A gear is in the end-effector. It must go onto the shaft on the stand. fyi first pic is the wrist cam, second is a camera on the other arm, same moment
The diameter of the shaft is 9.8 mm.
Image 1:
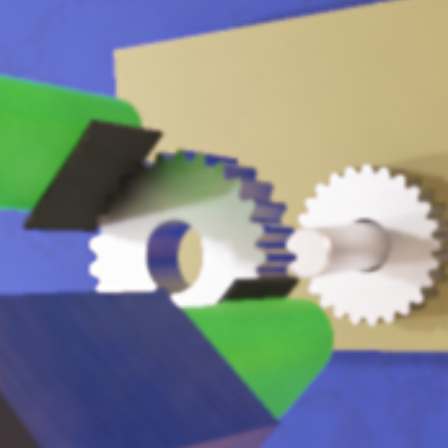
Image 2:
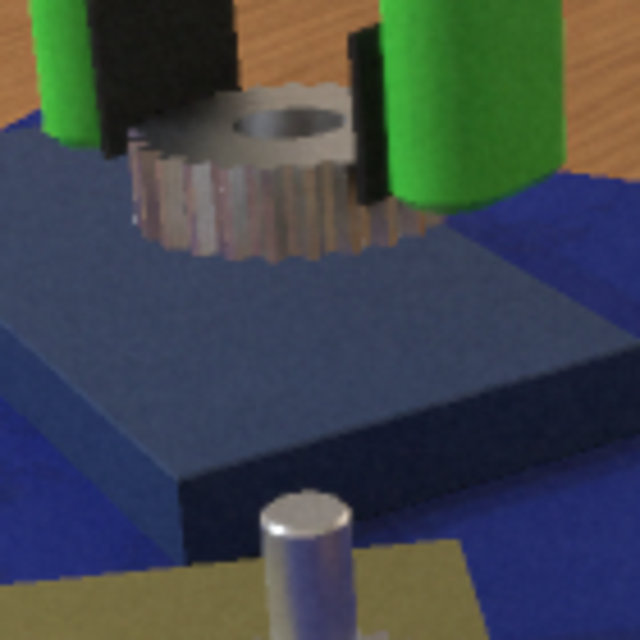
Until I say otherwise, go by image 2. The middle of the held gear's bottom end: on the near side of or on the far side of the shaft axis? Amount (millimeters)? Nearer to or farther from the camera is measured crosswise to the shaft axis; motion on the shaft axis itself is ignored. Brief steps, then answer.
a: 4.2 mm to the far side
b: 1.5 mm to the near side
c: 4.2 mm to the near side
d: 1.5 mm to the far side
Image 2: leading end at (296, 210), shaft at (305, 510)
Image 1: leading end at (208, 257), shaft at (306, 253)
Let g be the gap along the axis, d the offset away from image 2's camera, and s the offset to the right in image 2
s ≈ 1.4 mm
In image 2 it looks 30.8 mm out along the axis: 0.88 g + 0.47 d = 30.8
In image 1 it looks -1.3 mm across the axis (down is positive): -0.99 d + 0.13 s = -1.3
Solving: g = 34.2 mm, d = 1.5 mm
=> d
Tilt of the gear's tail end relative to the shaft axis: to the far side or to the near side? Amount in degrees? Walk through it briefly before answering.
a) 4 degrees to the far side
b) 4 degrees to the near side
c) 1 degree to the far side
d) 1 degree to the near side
Leading end at (296, 210)
10 mm back along its center line: (289, 114)
If it were straight, that would be at (289, 116)
The difference has a component of 2.1 px to the far side
At about 3.23 px/mm, that's 2.1 / 3.23 = 0.7 mm
Its tail end leans asin(0.7 / 10) = 4° that way, so its leading end points to the near side
=> a
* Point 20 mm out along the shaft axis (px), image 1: (248, 260)
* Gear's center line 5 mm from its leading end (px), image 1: (189, 257)
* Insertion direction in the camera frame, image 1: [0.53, -0.05, 0.85]
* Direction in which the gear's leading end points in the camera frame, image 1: [0.53, 0.02, 0.85]
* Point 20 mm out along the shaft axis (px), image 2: (292, 343)
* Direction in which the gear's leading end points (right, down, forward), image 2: [0.04, 0.90, 0.43]
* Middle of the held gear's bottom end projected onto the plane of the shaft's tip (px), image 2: (317, 503)
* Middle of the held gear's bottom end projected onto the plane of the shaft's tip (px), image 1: (312, 245)
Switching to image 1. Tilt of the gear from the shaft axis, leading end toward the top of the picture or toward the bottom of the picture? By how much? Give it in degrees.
Down, 4 degrees
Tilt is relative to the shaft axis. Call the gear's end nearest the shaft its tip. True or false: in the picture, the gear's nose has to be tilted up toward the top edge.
True
